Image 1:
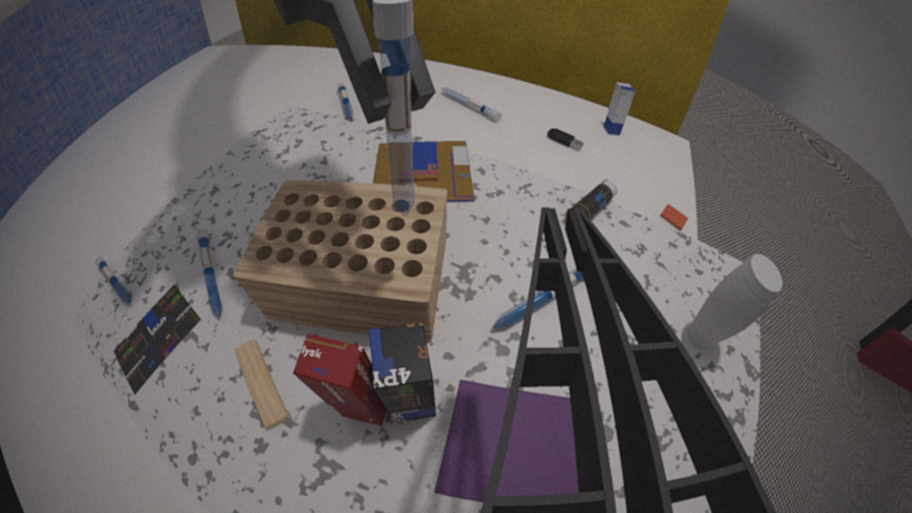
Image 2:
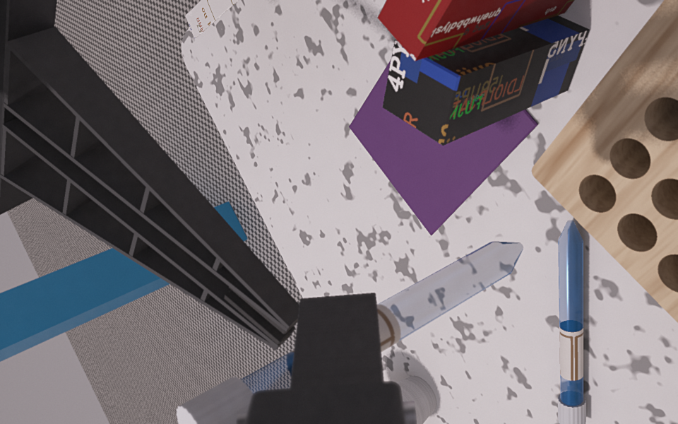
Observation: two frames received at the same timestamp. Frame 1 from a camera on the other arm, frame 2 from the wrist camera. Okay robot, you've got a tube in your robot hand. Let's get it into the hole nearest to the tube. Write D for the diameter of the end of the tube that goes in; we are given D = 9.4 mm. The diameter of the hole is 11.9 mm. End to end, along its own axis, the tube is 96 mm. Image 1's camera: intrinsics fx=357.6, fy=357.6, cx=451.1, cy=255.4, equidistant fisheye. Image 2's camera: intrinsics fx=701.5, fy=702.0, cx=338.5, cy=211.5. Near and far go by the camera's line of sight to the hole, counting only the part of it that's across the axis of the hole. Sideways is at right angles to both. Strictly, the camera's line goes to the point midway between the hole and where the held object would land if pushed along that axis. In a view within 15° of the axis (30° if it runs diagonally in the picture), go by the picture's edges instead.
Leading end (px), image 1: [404, 214]
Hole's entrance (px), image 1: [412, 268]
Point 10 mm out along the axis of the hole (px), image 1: [410, 257]
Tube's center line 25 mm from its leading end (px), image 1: [401, 173]
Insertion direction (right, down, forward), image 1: [-0.02, 0.61, 0.79]
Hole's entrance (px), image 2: [597, 193]
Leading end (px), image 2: [519, 246]
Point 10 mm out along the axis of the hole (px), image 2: [578, 205]
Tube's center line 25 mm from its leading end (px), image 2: [454, 284]
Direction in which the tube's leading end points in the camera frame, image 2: [0.77, -0.33, 0.55]
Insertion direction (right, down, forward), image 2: [0.74, -0.34, 0.58]
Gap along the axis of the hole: 0.0411 m
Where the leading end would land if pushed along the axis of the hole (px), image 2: [601, 194]
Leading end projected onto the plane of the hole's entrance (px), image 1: [410, 266]
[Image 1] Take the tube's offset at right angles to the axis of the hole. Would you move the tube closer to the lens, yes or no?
Yes
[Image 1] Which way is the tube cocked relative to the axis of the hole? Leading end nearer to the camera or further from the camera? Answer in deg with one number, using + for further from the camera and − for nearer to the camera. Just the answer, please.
2
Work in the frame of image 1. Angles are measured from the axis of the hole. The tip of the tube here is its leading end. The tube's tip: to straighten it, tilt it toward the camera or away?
Toward, by 2°.
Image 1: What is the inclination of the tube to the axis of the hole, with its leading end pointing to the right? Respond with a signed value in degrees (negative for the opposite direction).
-1
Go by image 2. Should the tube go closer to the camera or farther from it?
Farther
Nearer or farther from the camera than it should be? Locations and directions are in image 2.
nearer
